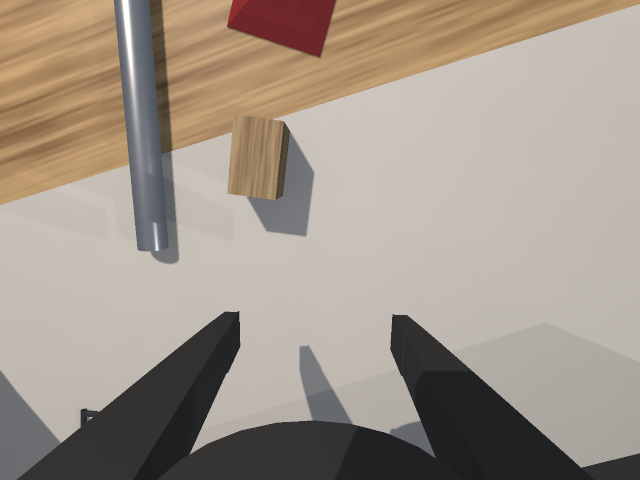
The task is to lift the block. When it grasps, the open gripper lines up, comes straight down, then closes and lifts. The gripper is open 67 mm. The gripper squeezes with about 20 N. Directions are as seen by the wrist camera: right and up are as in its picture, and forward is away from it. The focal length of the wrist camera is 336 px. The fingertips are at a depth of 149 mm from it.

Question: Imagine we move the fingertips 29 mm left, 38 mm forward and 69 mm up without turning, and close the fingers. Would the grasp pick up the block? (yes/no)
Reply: yes

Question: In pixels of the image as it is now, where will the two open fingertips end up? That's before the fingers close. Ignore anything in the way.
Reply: (203, 187) and (323, 189)

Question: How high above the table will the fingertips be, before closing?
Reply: 20 mm
